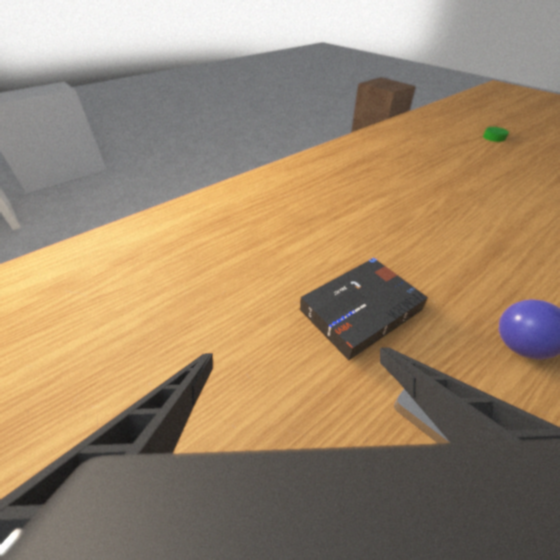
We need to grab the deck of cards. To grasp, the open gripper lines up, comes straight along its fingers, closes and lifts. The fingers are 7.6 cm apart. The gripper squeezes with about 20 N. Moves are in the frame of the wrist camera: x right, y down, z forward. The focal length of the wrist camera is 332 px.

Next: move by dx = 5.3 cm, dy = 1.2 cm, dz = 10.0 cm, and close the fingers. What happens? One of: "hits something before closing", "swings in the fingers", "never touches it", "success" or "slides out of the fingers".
slides out of the fingers

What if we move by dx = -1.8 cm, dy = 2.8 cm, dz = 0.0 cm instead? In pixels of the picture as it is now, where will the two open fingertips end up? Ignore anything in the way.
(174, 421) and (340, 415)

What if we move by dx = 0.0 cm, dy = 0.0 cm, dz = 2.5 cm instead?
(222, 349) and (365, 344)

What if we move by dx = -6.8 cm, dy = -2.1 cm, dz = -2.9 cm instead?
(13, 321) and (220, 315)

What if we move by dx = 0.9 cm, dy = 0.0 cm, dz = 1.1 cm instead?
(236, 355) and (390, 350)
